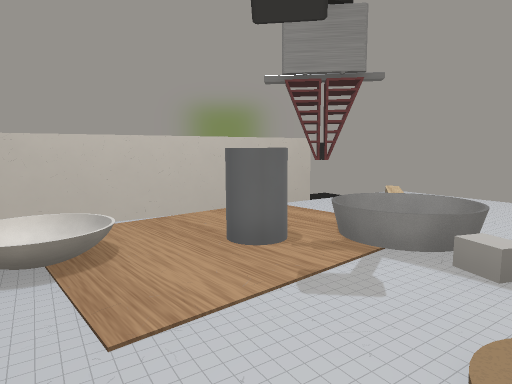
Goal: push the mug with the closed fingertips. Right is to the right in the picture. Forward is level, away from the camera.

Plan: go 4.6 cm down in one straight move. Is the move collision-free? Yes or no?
Yes
